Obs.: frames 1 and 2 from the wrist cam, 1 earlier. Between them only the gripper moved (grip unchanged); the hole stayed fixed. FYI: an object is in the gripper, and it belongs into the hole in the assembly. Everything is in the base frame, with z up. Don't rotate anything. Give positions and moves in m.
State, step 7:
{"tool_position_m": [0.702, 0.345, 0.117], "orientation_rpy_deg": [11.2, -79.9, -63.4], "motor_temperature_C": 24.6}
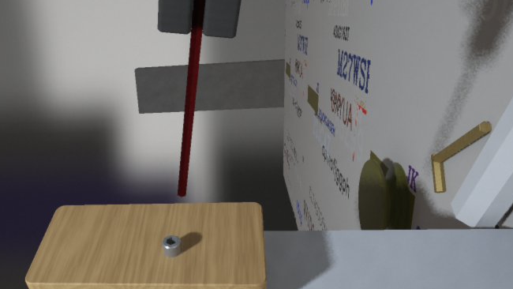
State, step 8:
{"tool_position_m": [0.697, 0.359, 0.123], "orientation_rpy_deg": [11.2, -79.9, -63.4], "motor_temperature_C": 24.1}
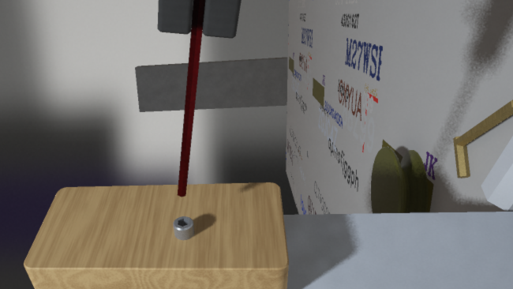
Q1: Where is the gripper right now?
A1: [0.697, 0.359, 0.123]
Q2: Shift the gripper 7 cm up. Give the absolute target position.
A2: [0.697, 0.359, 0.193]
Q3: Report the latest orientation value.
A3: [11.2, -79.9, -63.4]
